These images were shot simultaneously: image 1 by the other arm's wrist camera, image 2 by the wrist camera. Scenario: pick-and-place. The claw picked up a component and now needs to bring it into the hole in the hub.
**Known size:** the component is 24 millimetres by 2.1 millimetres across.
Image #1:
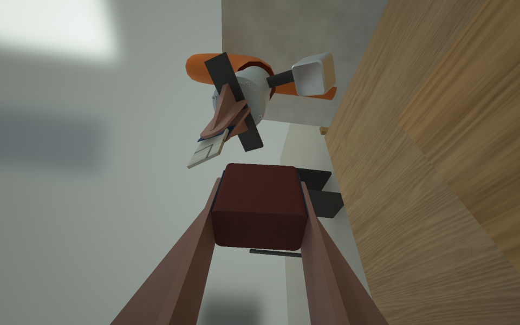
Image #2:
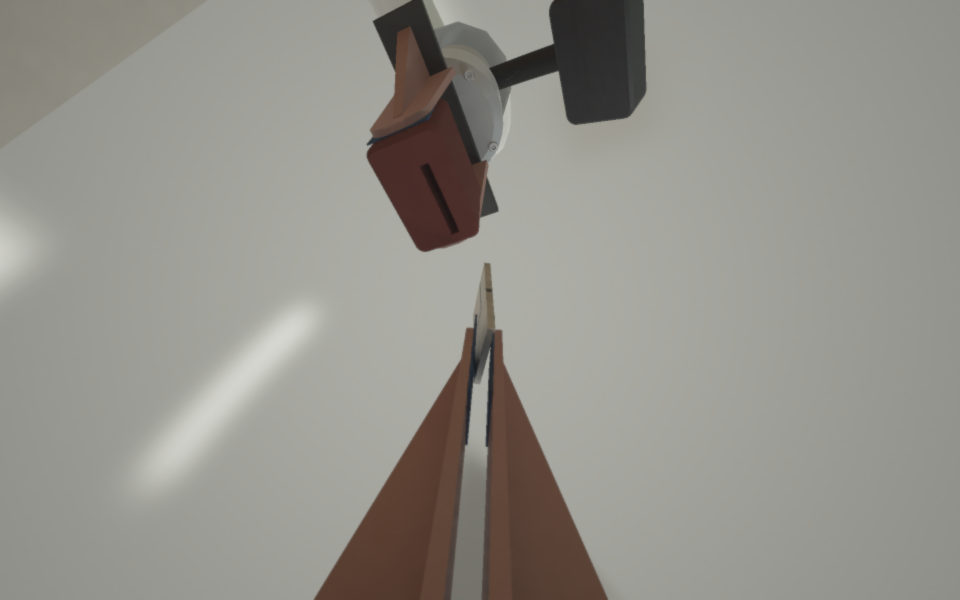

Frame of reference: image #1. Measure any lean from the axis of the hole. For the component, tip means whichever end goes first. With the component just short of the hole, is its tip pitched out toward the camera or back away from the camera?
Back away from the camera
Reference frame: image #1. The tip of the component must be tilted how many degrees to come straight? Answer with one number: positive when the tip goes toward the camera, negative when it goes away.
+2°
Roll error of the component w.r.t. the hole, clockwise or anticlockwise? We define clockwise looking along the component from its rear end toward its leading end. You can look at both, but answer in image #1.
clockwise
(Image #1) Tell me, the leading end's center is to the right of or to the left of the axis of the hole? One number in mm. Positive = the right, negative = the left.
-31.9
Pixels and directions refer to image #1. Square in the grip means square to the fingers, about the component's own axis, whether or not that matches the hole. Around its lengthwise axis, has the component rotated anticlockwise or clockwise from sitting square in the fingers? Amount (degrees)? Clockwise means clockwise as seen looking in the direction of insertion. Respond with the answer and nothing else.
7° clockwise
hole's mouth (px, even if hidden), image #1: (255, 174)
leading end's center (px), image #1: (202, 161)
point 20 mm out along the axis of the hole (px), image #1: (257, 156)
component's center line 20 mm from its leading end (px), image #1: (210, 144)
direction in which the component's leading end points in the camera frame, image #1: [-0.05, 0.58, -0.82]
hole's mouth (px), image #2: (440, 201)
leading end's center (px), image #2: (481, 290)
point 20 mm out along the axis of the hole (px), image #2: (433, 231)
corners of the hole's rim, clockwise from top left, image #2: (419, 166), (428, 163), (459, 231), (451, 234)
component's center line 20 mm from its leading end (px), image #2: (482, 329)
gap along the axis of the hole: 8.3 mm
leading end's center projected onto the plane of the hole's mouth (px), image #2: (481, 276)
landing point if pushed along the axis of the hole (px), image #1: (198, 169)
